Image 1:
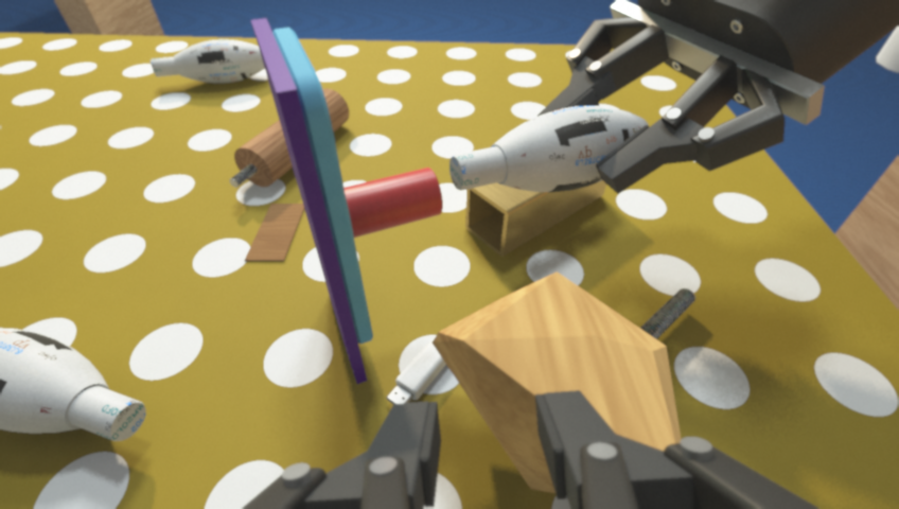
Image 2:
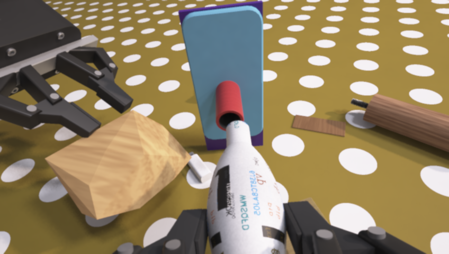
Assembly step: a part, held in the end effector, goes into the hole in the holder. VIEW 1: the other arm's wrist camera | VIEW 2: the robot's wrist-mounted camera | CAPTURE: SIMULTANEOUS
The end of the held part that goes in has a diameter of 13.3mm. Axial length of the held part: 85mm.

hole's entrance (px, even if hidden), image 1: (434, 191)
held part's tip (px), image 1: (455, 173)
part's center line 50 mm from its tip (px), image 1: (568, 149)
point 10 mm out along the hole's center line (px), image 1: (459, 184)
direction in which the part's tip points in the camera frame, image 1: [-0.92, 0.25, -0.30]
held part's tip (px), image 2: (237, 128)
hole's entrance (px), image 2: (229, 121)
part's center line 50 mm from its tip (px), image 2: (244, 208)
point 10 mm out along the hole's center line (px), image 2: (230, 132)
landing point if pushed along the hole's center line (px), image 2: (236, 117)
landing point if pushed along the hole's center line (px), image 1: (429, 179)
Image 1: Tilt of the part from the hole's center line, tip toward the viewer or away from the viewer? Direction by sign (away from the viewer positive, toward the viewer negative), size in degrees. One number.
-0.9
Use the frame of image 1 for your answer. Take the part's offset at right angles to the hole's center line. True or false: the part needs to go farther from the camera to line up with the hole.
False
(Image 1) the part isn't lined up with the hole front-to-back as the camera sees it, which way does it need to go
forward, toward the camera
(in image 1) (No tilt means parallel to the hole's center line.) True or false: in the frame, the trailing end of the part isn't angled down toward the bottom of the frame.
False
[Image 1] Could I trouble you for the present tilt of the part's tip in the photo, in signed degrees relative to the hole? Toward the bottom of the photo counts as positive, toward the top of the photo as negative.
-1.9°
